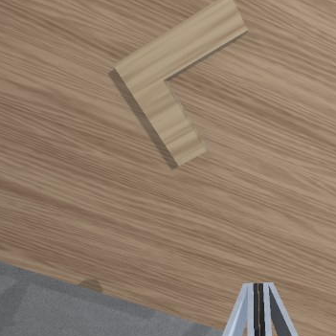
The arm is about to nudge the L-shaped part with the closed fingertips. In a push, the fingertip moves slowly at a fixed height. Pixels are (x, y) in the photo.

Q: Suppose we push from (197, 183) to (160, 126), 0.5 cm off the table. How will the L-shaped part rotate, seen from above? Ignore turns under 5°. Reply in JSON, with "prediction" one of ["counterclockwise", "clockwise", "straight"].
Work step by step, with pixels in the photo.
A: In the photo, it goes mostly up.
The center of mass is at (177, 79).
The push's line passes left of the center of mass.
Pushing up, left of the center of mass, turns it clockwise.
Answer: {"prediction": "clockwise"}
